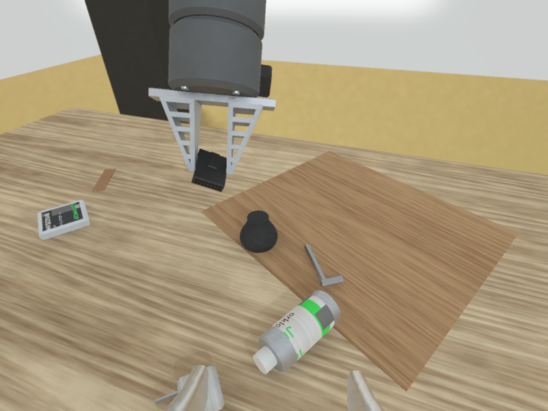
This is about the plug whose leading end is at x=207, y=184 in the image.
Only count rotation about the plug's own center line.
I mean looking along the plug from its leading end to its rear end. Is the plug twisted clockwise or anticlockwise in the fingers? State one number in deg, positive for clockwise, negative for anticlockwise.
20

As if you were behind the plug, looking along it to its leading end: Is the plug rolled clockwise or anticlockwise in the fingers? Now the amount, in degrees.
Anticlockwise, 20°

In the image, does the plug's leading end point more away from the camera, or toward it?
Toward
